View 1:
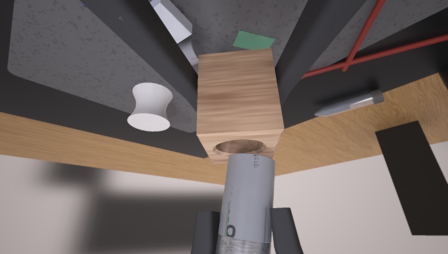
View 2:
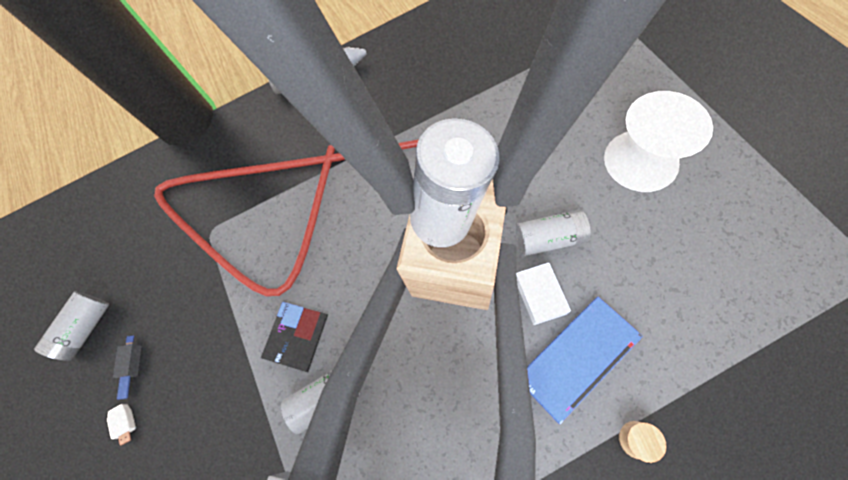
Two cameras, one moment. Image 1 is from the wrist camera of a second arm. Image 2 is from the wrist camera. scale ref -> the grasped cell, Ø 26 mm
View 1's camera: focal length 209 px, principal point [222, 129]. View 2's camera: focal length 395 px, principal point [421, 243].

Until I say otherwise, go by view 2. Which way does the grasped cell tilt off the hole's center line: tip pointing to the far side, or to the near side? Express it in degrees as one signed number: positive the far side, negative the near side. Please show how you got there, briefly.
Tip at [440, 218]
50 mm back along its center line: [458, 152]
If it were straight, that would be at [430, 151]
The difference has a component of 3.0 px to the near side
At about 2.73 px/mm, that's 3.0 / 2.73 = 1.1 mm
Its tail end leans asin(1.1 / 50) = 1° that way, so its tip points to the far side
Final answer: 1

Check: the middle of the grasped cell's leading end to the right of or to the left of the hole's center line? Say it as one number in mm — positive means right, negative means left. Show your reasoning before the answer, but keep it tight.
Tip at [440, 218], hole at [454, 230]
Gap along the axis ≈ 5.9 mm
Pushed straight in, it lands at [441, 224]
Its miss has a component of 12.6 px left
Scale that way ≈ 2.28 px/mm
Offset = 12.6 / 2.28 = 5.5 mm
Final answer: -5.5

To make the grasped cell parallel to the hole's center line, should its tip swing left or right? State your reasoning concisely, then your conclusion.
Tip at [440, 218]
50 mm back along its center line: [458, 152]
If it were straight, that would be at [430, 151]
The difference has a component of 28.1 px right
At about 3.24 px/mm, that's 28.1 / 3.24 = 8.7 mm
Its tail end leans asin(8.7 / 50) = 10° that way, so its tip points left
Final answer: Right

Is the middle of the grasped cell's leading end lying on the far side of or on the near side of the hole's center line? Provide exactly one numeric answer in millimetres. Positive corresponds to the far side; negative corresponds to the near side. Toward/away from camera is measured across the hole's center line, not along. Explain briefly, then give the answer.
View 2: tip at [440, 218], hole at [454, 230]
View 1: tip at [251, 159], hole at [239, 149]
Let g be the gap along the axis, d the offset away from view 2's camera, and s the offset to the right in view 2
s ≈ -5.5 mm
In view 2 it looks 5.4 mm out along the axis: 0.39 g + 0.92 d + 0.04 s = 5.4
In view 1 it looks 6.1 mm out along the axis: 0.95 g + 0.3 d + 0.09 s = 6.1
Solving: g = 5.8 mm, d = 3.7 mm
Final answer: 3.7
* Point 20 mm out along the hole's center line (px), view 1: [241, 185]
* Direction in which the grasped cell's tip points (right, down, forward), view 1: [0.14, -0.92, 0.36]
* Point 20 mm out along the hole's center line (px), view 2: [453, 210]
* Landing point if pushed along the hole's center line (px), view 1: [250, 149]
